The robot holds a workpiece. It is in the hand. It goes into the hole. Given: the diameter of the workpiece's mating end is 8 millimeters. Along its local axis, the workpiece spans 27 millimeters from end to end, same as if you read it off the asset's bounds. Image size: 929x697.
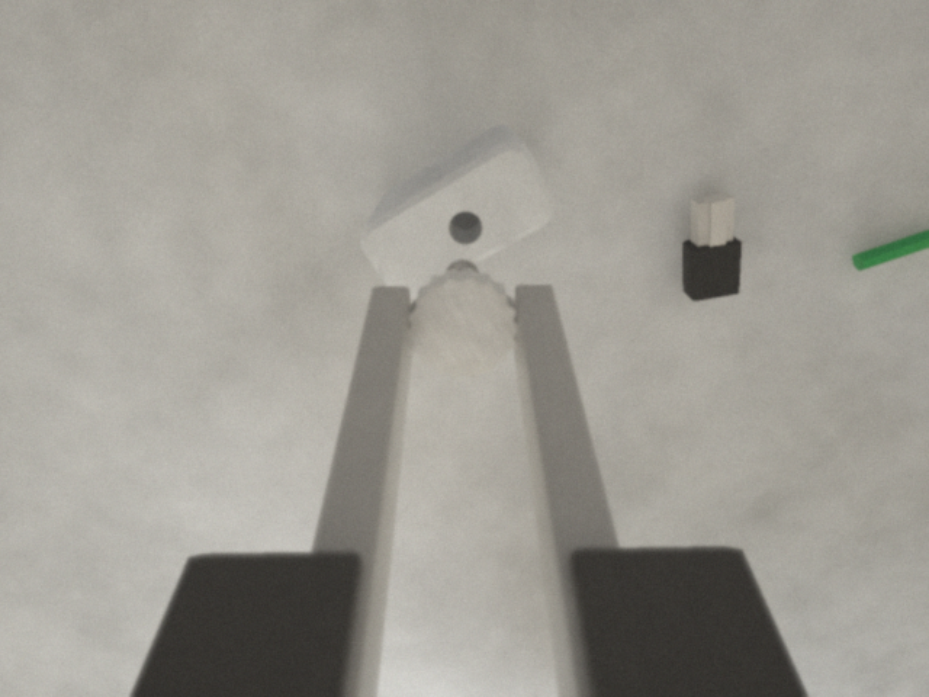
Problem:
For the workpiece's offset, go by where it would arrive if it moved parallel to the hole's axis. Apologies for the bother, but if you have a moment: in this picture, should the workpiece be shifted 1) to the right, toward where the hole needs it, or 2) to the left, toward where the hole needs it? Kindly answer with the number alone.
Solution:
1
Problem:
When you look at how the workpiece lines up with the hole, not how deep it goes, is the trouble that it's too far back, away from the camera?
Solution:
Yes
